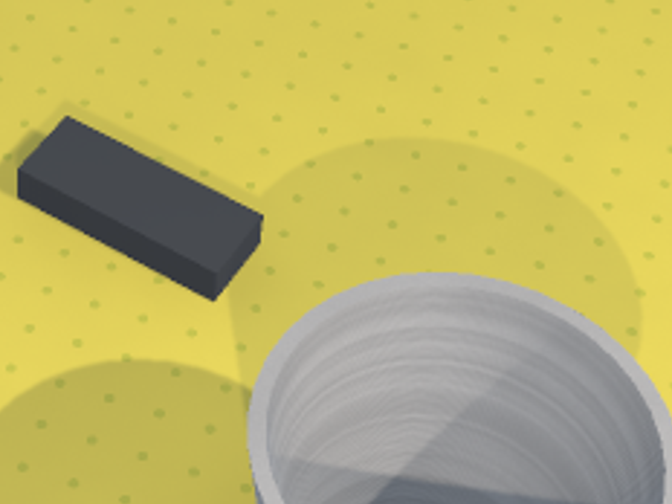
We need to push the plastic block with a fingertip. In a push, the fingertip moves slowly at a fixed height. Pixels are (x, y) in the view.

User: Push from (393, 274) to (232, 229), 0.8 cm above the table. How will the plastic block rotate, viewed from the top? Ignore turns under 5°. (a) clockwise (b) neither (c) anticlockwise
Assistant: b
